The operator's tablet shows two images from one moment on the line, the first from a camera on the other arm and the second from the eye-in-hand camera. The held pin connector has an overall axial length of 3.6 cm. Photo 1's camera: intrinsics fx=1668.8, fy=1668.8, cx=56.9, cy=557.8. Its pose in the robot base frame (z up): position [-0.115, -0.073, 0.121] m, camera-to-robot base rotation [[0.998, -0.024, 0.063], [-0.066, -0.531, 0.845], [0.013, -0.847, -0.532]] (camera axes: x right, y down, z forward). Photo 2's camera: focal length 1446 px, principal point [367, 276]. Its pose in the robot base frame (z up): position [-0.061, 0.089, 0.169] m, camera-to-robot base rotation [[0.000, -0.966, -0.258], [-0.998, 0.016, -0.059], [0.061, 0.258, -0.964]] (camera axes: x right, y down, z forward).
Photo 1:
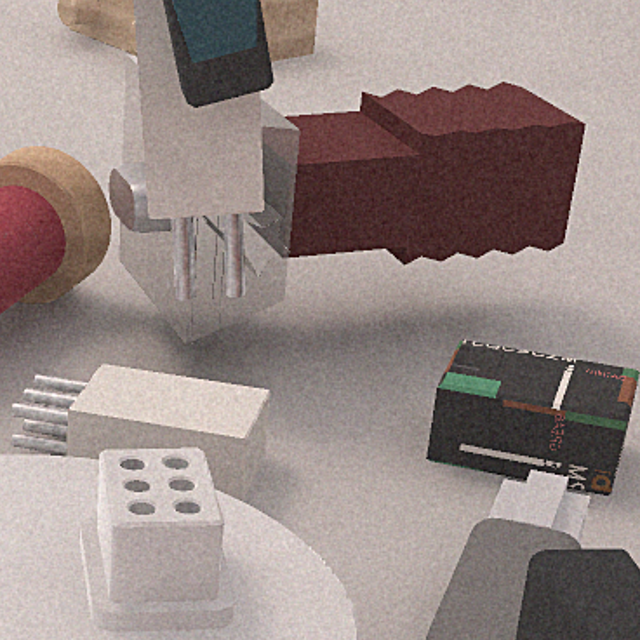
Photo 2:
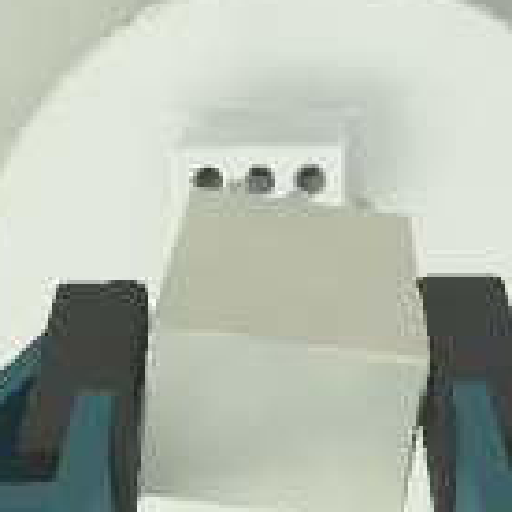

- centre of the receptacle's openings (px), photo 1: [159, 483]
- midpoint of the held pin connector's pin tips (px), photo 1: [210, 276]
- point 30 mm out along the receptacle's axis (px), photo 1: [172, 232]
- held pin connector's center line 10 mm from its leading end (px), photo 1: [206, 183]
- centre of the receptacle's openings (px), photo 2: [260, 206]
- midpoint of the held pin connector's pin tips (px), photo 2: [294, 229]
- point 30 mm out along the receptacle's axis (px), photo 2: [256, 286]
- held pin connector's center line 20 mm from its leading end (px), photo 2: [287, 325]
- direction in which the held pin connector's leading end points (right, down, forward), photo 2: [-0.02, -0.36, 0.93]
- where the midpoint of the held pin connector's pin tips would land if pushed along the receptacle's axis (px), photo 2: [291, 168]
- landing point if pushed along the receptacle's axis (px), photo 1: [196, 497]
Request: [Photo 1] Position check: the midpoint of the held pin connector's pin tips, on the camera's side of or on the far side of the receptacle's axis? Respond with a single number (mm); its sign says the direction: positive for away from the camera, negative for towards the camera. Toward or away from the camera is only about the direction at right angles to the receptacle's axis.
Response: -2.5
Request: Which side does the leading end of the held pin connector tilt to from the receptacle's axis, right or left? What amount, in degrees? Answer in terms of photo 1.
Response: 6.3° right
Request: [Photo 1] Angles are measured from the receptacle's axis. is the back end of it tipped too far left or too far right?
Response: left
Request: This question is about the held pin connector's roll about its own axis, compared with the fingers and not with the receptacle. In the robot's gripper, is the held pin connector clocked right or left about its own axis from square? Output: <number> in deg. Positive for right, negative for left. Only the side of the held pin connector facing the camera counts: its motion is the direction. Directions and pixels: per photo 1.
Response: -8.2
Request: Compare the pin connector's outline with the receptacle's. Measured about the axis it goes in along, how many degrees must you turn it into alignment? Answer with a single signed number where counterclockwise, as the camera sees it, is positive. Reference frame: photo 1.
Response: +8.2 degrees
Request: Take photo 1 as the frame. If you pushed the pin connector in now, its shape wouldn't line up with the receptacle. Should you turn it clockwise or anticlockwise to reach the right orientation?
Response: Turn it anticlockwise.
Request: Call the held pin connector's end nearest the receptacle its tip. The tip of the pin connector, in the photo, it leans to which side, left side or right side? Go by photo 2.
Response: right
